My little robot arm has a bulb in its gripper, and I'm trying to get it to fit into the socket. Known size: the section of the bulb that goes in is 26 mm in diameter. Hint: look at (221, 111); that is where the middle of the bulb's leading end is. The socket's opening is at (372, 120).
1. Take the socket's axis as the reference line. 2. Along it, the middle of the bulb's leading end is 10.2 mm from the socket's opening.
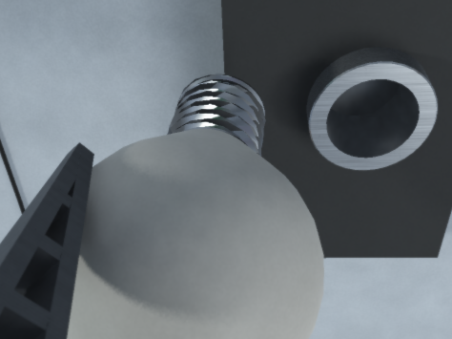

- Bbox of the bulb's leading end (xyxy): [181, 75, 262, 144]
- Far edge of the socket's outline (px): (373, 157)
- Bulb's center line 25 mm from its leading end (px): (208, 167)
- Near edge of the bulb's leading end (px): (212, 75)
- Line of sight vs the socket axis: 33°
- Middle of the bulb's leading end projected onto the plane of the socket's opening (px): (222, 94)

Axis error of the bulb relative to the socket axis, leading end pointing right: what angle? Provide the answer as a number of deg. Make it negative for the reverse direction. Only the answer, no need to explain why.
+6

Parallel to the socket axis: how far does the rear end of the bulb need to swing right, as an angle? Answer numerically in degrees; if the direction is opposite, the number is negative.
+6

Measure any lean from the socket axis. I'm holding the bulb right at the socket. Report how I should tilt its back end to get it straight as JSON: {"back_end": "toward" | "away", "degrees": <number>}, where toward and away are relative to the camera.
{"back_end": "toward", "degrees": 3}

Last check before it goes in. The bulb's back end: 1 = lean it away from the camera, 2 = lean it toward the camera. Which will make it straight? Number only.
2

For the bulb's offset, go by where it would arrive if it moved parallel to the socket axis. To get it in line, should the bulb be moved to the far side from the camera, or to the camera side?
To the far side from the camera, 17.2 mm.

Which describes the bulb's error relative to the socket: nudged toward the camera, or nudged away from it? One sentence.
It's nudged toward the camera.

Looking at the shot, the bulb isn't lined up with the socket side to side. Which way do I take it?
Right

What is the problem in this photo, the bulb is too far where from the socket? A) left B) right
A
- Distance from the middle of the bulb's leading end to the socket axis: 46.0 mm
